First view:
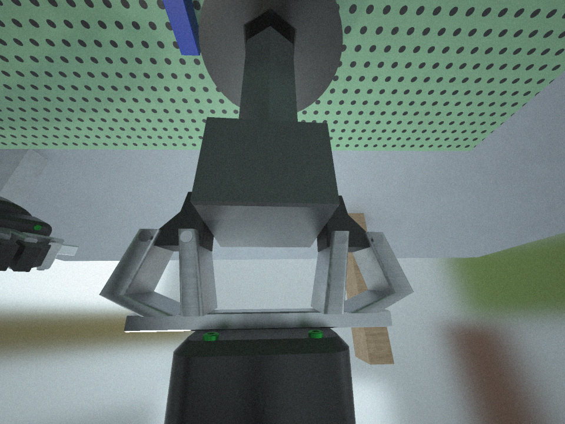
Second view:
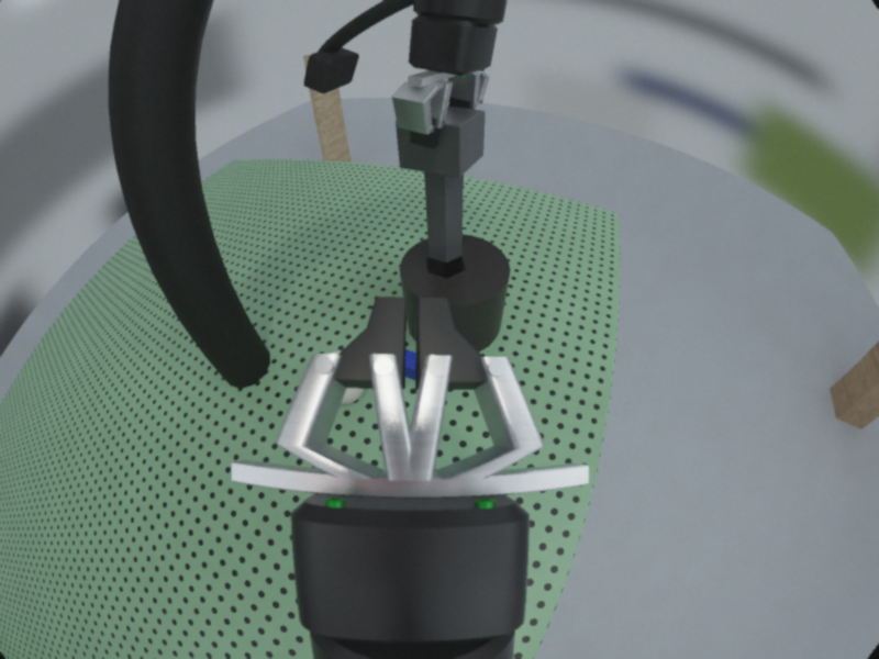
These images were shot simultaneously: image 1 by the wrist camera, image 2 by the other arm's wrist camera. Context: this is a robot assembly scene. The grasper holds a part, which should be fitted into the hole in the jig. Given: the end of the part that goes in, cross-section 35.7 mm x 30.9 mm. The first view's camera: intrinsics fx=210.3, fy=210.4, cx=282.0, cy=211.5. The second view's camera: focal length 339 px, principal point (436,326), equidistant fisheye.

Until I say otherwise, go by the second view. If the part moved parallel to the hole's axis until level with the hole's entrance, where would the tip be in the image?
(444,263)
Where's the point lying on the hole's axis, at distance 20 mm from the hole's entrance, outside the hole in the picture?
(445,247)
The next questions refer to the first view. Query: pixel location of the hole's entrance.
(269,44)
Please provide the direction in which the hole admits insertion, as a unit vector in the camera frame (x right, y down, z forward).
[-0.01, -0.90, 0.44]
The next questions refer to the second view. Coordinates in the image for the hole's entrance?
(445,263)
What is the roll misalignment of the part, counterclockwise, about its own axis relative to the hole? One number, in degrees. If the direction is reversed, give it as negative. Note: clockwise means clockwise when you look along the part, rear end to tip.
0
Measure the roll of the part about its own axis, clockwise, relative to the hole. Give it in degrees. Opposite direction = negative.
0
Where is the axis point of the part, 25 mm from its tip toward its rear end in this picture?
(444,229)
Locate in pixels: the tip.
(444,251)
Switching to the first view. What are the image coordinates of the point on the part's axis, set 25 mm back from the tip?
(269,77)
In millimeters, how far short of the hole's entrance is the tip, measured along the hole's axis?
15.7 mm
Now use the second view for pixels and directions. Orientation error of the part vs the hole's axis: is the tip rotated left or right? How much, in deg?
0°
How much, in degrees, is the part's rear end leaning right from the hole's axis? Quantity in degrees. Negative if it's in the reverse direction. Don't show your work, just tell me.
0
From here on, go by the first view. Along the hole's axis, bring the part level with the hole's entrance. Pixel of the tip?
(269,43)
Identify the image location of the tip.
(269,56)
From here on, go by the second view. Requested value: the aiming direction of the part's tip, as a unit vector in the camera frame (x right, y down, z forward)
[0.03, 0.63, 0.77]
